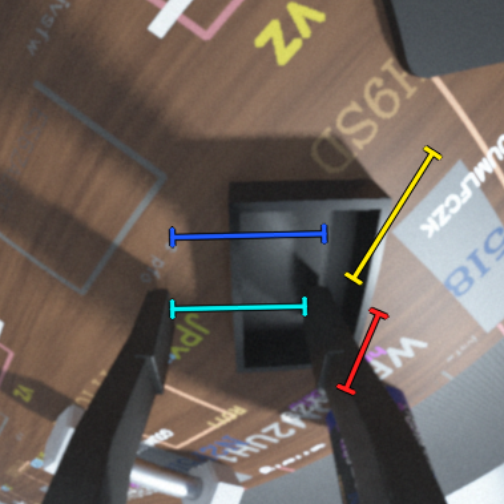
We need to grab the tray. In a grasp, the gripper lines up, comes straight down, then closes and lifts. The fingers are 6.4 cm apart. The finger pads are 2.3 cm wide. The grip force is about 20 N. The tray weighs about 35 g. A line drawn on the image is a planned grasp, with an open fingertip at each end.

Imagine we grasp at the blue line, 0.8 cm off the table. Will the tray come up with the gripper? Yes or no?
Yes
